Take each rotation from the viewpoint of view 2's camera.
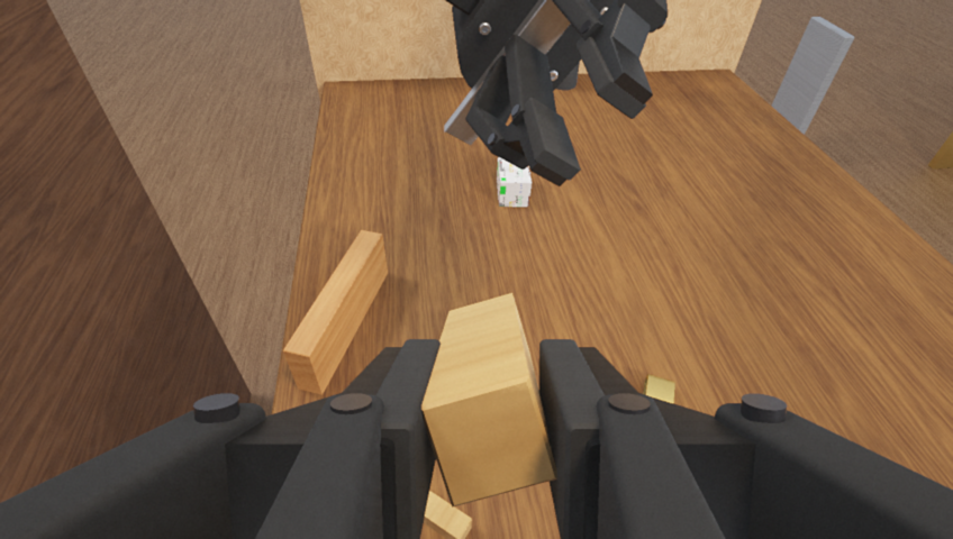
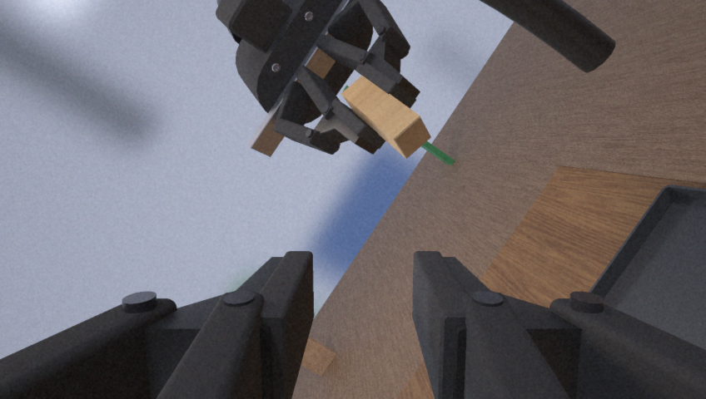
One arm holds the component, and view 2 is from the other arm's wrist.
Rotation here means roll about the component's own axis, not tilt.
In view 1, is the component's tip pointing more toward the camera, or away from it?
away
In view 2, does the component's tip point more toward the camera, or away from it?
toward
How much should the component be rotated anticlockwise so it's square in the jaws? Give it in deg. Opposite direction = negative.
16
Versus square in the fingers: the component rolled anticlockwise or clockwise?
clockwise
